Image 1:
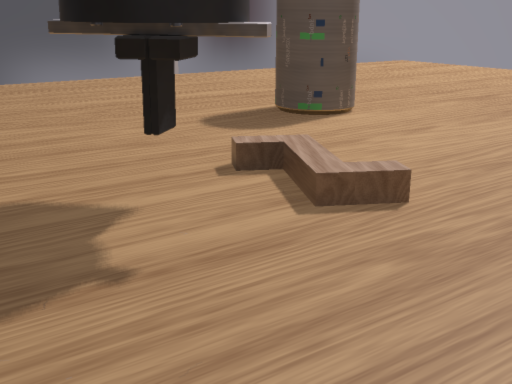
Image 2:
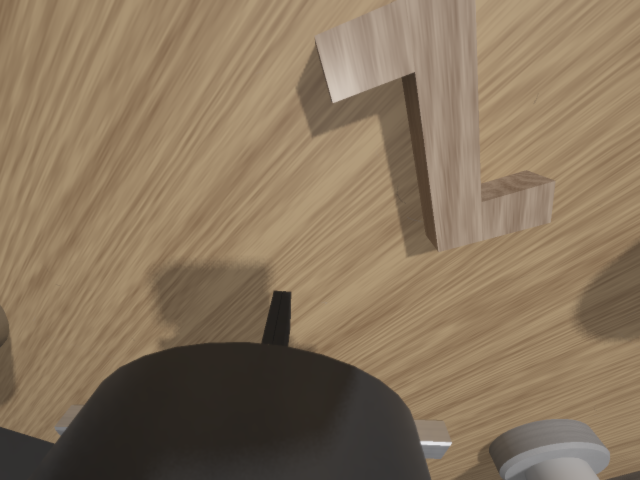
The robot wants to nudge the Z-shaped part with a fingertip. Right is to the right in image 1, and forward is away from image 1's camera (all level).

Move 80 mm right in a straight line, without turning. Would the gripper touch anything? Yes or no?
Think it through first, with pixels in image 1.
Path of the gripper's tip: (160, 131) to (337, 132)
Height above the table: 37 mm to 37 mm
Nothing is in the way.
Answer: No
